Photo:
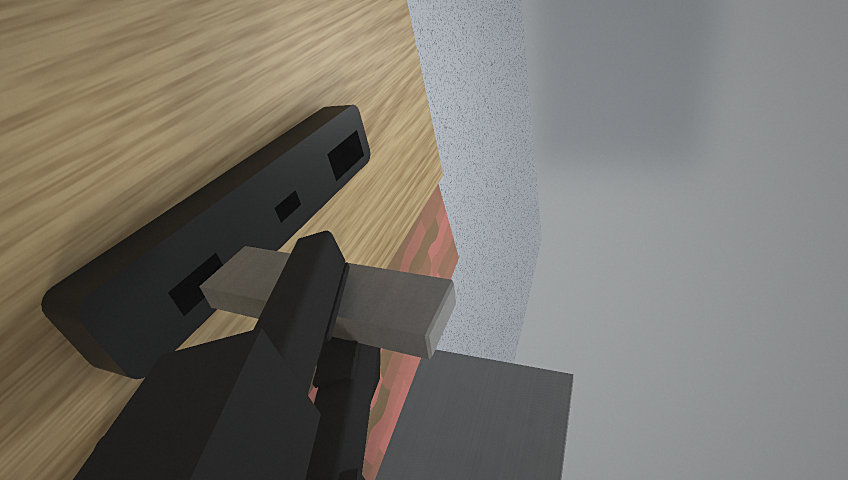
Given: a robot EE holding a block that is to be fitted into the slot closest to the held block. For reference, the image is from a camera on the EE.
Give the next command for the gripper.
Tilt the block's back end 2.7 degrees up in the image and 2.8 degrees towards the camera, pivoting on its tip. Move the block 4.1 mm down in the image and 13.0 mm away from the camera. Then push it straight in.
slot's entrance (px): (200, 283)
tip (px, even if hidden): (227, 275)
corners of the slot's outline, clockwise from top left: (167, 292), (215, 252), (228, 275), (184, 316)
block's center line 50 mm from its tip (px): (356, 301)
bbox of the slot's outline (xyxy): [167, 252, 228, 316]
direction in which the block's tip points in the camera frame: [-0.92, -0.12, 0.36]
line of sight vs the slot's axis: 39.9 degrees
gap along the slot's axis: 26.9 mm
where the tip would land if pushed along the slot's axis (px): (172, 268)
